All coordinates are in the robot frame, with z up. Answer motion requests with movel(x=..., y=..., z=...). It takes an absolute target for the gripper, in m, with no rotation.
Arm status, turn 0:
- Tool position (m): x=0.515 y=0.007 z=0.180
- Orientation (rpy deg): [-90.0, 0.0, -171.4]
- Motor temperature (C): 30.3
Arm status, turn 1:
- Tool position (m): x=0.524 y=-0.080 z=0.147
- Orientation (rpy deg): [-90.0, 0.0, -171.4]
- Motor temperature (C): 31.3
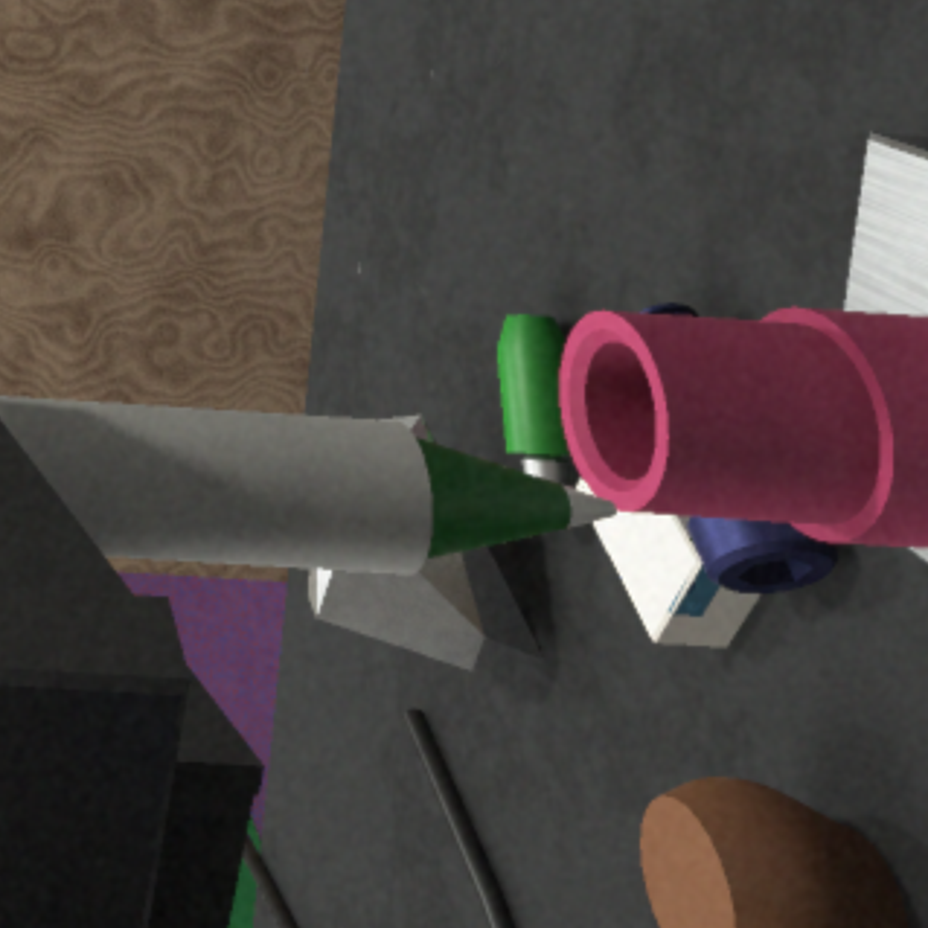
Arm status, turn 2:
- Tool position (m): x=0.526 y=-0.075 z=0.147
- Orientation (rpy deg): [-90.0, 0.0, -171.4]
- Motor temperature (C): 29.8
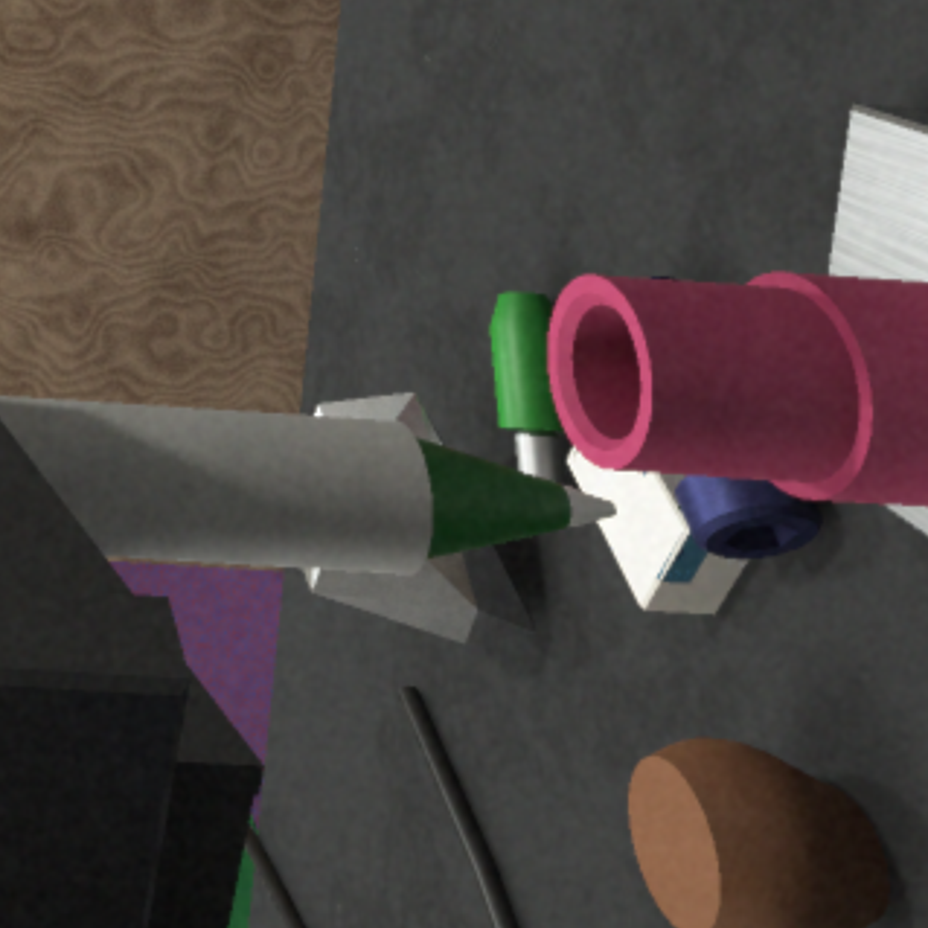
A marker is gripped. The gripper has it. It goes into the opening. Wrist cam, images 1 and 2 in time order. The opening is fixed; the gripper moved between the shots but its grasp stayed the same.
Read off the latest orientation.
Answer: [-90.0, 0.0, -171.4]

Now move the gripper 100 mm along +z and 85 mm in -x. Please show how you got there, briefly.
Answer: Now at x=0.526 y=-0.075 z=0.147
Move by x=-0.085 y=0.000 z=0.100
x: 0.526 - 0.085 = 0.441
y: -0.075 + 0.000 = -0.075
z: 0.147 + 0.100 = 0.247
Answer: movel(x=0.441, y=-0.075, z=0.247)
